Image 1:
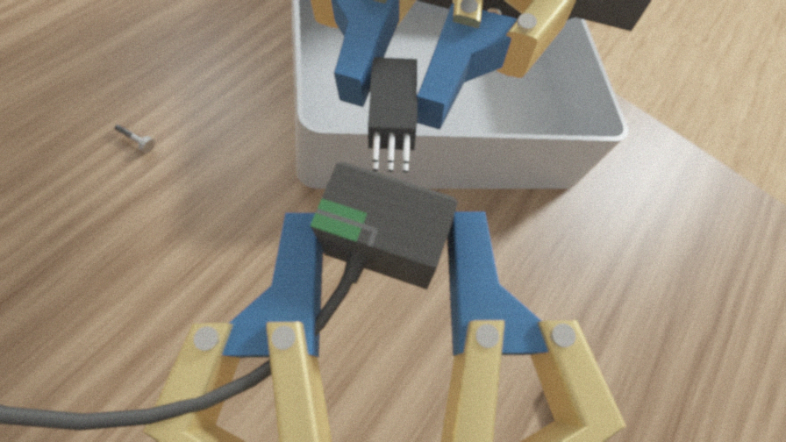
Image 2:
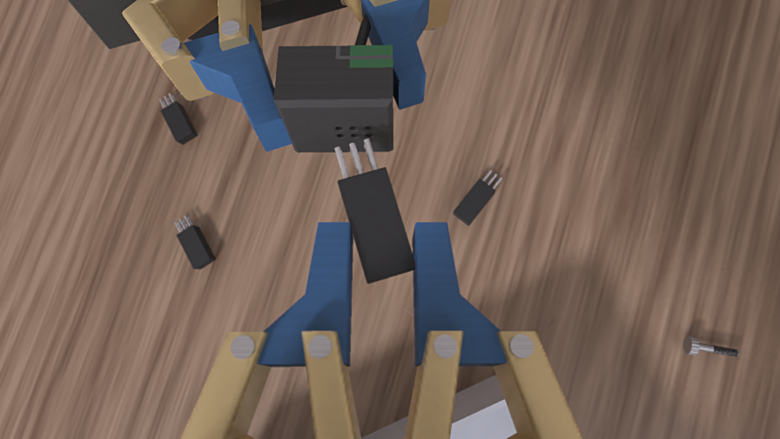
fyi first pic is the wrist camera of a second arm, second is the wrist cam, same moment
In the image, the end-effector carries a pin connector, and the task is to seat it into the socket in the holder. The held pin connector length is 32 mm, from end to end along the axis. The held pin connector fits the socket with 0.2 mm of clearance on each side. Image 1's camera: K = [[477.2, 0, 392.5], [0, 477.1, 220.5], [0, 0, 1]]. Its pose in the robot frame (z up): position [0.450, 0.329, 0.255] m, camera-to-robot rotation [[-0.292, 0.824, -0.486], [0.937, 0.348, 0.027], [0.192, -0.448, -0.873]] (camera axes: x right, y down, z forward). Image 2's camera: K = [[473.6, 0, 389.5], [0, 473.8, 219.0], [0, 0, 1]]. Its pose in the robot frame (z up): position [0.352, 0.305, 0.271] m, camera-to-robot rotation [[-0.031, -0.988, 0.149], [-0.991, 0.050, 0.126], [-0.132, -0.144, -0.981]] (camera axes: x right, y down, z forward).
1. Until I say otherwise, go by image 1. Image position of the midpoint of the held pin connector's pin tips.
[390, 166]

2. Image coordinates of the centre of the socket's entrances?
[382, 193]

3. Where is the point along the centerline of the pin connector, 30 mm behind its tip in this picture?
[394, 74]

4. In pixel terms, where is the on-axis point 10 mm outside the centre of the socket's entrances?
[396, 156]

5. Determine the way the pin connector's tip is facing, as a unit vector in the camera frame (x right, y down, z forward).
[-0.03, 0.86, -0.51]

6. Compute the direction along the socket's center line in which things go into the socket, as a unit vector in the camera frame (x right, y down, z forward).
[-0.32, 0.90, -0.30]

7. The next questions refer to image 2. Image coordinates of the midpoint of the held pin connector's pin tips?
[352, 146]

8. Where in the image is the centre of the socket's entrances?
[354, 132]

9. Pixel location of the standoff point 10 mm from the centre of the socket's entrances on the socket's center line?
[353, 169]

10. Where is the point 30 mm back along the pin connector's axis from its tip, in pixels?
[388, 268]

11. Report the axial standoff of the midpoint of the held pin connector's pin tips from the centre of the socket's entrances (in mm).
5.7 mm

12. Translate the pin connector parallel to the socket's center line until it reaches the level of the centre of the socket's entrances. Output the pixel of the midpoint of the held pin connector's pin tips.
[352, 125]

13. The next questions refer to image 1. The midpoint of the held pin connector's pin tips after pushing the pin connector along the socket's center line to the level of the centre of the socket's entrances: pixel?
[382, 187]

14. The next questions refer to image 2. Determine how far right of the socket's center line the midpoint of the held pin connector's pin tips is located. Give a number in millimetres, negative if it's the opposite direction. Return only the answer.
-0.4

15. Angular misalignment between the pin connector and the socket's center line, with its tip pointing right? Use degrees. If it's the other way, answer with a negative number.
-17.5

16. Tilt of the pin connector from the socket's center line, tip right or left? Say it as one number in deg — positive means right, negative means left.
-17.5

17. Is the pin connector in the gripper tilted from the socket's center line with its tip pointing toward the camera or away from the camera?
toward

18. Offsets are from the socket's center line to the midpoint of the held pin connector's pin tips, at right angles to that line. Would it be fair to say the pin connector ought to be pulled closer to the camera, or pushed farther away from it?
pushed

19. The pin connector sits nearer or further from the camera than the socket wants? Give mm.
Nearer, 3.5 mm.

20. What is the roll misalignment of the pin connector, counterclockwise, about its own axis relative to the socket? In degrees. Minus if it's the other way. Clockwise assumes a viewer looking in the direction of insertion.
-1.5

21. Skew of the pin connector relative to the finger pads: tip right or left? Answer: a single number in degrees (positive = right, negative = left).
-16.7
